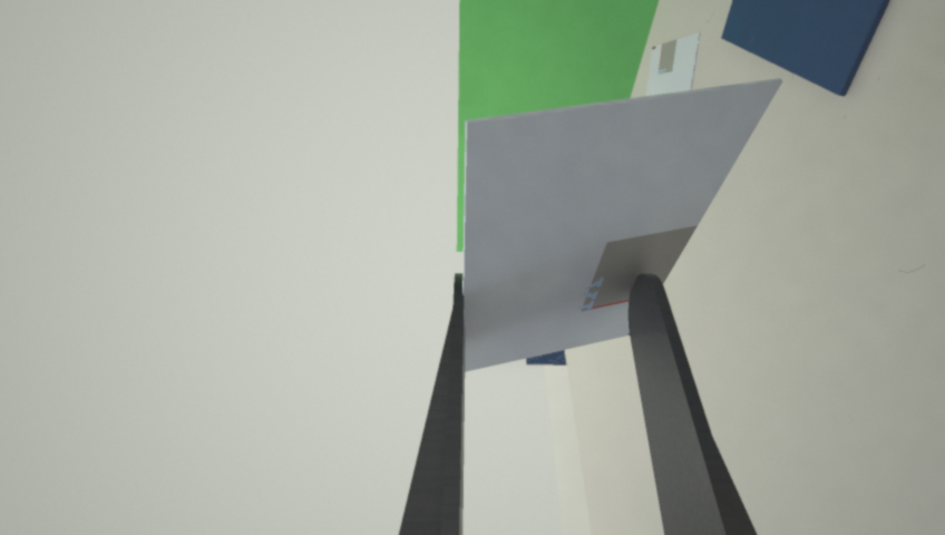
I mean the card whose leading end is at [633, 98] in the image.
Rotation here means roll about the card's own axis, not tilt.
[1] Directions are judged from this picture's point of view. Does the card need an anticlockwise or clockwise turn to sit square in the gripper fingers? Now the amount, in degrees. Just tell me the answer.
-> clockwise, 14°
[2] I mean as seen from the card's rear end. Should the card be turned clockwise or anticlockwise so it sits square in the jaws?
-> anticlockwise
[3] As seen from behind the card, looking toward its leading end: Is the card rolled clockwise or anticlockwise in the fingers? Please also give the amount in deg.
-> clockwise, 14°
